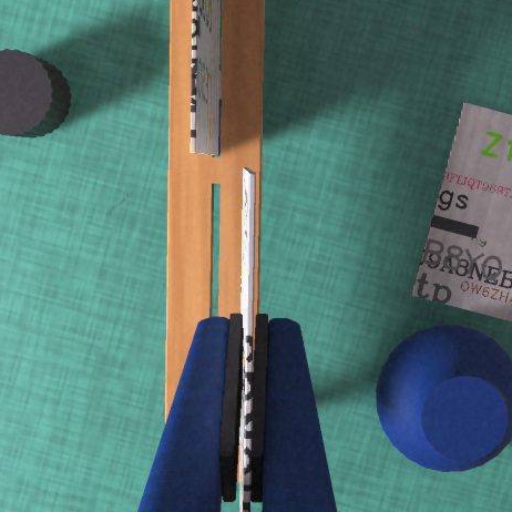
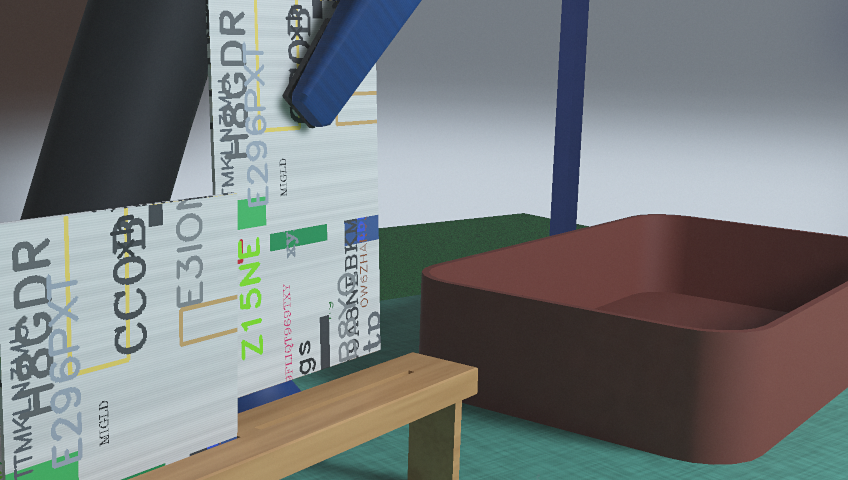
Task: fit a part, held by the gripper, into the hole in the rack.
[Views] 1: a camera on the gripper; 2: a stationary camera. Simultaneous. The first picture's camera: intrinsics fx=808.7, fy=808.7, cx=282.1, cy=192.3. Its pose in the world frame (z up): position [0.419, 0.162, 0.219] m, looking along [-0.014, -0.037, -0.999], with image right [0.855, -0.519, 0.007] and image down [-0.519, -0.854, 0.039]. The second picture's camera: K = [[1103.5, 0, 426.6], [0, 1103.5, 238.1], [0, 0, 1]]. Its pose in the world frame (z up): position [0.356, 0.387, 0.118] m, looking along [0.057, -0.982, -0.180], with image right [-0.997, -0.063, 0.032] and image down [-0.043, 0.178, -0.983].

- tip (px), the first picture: (243, 288)
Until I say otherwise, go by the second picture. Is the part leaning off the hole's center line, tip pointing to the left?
no
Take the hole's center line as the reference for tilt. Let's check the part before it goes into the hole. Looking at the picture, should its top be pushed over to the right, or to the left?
Right
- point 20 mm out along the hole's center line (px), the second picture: (342, 314)
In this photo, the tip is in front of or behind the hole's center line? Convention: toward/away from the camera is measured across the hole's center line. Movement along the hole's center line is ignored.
behind
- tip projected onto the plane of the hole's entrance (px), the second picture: (306, 395)
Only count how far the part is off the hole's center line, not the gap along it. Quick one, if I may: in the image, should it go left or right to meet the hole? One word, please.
right
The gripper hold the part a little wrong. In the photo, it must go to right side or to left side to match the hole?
Right side
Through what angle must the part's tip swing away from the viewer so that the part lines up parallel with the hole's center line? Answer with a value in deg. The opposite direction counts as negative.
2
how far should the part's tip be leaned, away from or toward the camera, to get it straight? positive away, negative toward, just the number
+2°
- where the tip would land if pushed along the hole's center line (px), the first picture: (244, 285)
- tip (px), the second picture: (307, 374)
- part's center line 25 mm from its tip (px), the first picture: (244, 309)
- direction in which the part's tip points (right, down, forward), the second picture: [0.01, 0.99, 0.15]
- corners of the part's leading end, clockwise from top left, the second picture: (225, 400), (374, 350), (377, 351), (228, 401)
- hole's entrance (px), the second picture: (341, 397)
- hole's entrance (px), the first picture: (214, 303)
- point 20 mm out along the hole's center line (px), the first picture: (206, 320)
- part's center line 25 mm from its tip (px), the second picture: (304, 268)
